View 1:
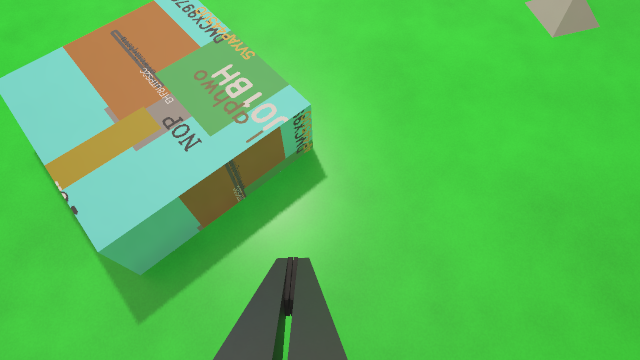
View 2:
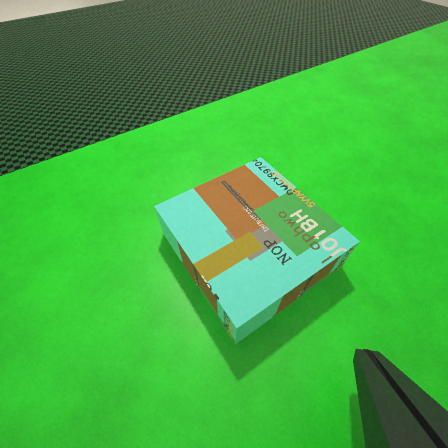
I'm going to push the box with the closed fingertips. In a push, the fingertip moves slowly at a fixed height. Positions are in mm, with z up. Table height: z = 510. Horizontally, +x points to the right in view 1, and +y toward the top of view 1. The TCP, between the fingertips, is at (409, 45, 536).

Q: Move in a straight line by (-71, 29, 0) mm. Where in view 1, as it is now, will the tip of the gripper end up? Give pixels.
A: (118, 193)

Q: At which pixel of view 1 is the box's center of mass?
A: (163, 116)

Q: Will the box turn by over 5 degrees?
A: Yes.

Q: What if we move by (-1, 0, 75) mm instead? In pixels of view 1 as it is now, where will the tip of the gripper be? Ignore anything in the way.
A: (262, 162)
